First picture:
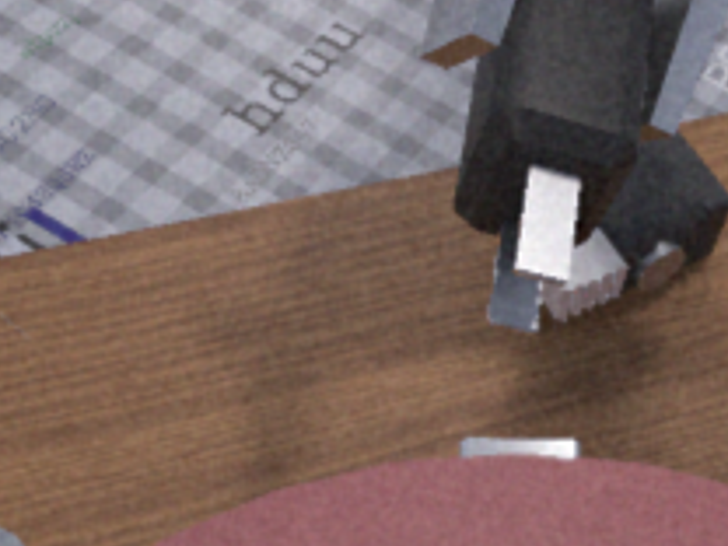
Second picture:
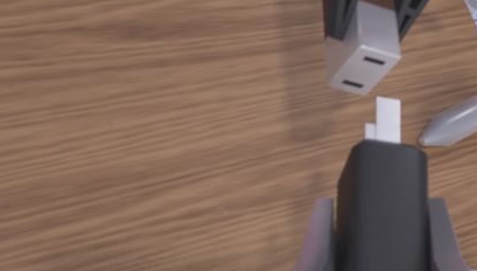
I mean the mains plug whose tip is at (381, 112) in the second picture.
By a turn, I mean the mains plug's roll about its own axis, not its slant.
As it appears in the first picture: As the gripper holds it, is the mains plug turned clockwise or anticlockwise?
anticlockwise
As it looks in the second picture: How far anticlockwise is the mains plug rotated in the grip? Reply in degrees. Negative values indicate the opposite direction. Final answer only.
-14
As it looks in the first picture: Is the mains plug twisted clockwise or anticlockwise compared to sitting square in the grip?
anticlockwise
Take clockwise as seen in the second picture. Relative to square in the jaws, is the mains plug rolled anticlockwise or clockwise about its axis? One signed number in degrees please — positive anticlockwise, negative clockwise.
-14
